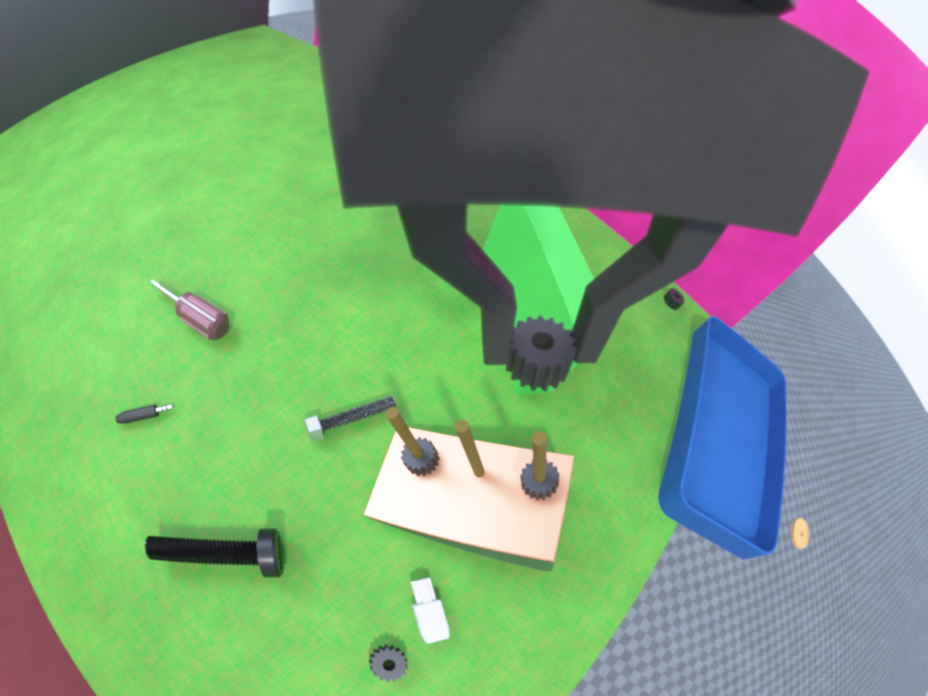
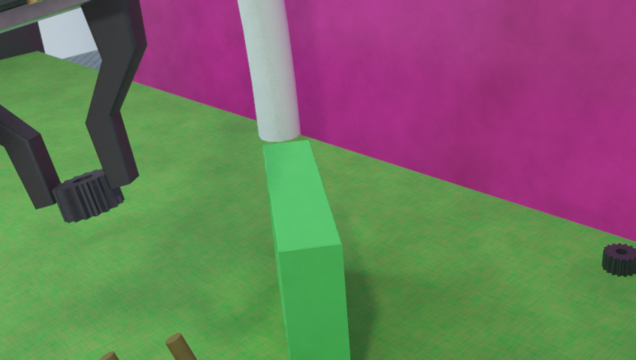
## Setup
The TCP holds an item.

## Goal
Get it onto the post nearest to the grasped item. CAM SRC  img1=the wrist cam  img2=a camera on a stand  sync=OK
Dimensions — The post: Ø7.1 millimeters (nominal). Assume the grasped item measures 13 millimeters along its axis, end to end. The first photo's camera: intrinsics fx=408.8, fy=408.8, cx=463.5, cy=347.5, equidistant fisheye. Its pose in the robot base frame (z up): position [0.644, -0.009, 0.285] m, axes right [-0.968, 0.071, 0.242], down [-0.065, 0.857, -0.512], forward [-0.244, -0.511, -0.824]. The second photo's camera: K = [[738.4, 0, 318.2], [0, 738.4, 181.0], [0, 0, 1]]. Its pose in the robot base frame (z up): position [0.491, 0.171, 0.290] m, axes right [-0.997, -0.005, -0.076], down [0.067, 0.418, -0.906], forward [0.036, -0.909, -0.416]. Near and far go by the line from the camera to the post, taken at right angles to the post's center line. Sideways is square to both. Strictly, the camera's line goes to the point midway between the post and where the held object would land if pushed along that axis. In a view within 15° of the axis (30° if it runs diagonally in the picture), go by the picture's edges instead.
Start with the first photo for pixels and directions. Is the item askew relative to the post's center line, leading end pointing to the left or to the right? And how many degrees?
Left, 10°
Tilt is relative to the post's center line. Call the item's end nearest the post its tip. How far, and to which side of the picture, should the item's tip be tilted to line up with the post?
10° to the right
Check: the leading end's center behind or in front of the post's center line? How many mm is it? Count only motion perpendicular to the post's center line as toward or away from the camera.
Behind, 0.9 mm
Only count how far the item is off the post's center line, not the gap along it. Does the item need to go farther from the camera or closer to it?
Closer to the camera, by 0.9 mm.
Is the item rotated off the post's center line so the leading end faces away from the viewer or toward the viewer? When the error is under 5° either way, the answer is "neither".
neither
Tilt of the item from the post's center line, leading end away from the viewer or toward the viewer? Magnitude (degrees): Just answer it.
Toward, 2°
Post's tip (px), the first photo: (539, 438)
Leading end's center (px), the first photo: (537, 364)
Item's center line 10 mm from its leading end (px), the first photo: (541, 345)
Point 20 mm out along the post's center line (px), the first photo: (539, 418)
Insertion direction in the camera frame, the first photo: [0.17, 0.61, 0.77]
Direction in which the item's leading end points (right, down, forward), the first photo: [-0.02, 0.63, 0.77]
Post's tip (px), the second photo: (173, 338)
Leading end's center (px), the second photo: (94, 210)
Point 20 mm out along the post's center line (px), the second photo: (146, 296)
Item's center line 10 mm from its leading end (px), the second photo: (85, 185)
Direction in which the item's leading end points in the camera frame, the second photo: [0.29, 0.92, 0.26]
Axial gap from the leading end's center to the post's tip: 58.5 mm
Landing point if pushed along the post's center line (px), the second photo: (173, 337)
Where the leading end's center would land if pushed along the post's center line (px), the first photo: (539, 436)
